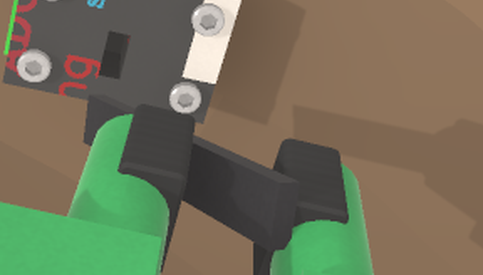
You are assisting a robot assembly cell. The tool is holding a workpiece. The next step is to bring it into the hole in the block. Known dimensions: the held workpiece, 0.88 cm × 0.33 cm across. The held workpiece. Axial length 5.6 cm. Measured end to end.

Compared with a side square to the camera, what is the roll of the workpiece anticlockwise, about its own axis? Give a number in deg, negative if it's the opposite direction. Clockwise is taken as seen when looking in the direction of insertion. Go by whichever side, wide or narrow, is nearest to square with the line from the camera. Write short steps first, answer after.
Across its tip, its midline runs from [91, 142] to [96, 94]
Square to the camera, that would run from [82, 140] to [105, 97]
So it's rolled about 24° anticlockwise
=> 24

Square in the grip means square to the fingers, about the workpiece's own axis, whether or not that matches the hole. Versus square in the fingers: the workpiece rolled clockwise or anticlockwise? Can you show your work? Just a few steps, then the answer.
Across its tip, its midline runs from [91, 142] to [96, 94]
Square in the fingers, that would run from [88, 142] to [99, 95]
So it's rolled about 7° anticlockwise
=> Anticlockwise

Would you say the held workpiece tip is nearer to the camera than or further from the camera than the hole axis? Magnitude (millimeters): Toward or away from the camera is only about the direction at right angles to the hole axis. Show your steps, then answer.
Tip at [94, 118], hole at [114, 55]
Gap along the axis ≈ 21.0 mm
Pushed straight in, it lands at [98, 71]
Its miss has a component of 16.7 px further from the camera
Scale that way ≈ 4.51 px/mm
Offset = 16.7 / 4.51 = 3.7 mm
=> 3.7 mm further

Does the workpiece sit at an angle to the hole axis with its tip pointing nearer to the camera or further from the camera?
Further

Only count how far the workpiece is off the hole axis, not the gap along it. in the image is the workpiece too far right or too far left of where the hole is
too far left

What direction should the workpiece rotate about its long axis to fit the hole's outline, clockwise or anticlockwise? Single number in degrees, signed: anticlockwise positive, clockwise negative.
-2

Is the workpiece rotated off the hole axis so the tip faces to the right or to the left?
Left

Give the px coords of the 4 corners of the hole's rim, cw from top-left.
[108, 30], [131, 35], [119, 79], [98, 75]

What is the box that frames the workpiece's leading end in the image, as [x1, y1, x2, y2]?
[83, 94, 105, 142]

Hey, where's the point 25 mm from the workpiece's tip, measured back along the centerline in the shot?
[162, 153]

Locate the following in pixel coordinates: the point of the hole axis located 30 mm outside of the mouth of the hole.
[111, 124]

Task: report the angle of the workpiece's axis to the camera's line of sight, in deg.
28

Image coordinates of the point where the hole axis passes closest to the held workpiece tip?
[112, 101]
